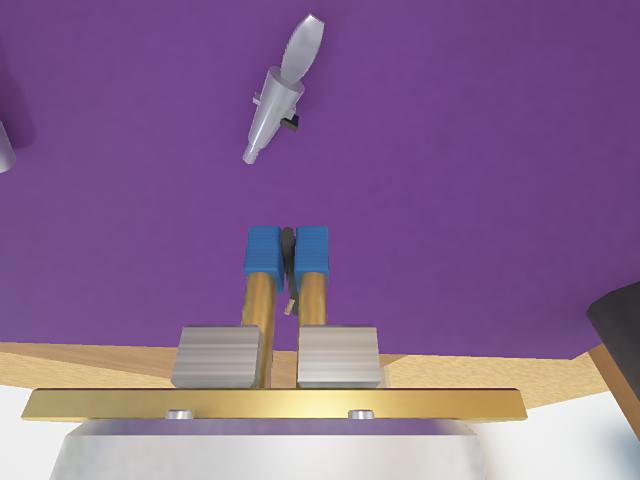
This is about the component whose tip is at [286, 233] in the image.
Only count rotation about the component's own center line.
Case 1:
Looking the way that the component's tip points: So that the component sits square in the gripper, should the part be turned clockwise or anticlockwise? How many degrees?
clockwise, 20°

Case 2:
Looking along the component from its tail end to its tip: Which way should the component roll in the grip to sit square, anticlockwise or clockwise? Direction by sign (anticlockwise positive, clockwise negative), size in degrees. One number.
-20

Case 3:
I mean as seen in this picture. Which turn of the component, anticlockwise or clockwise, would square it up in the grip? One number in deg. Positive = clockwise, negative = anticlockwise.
-20
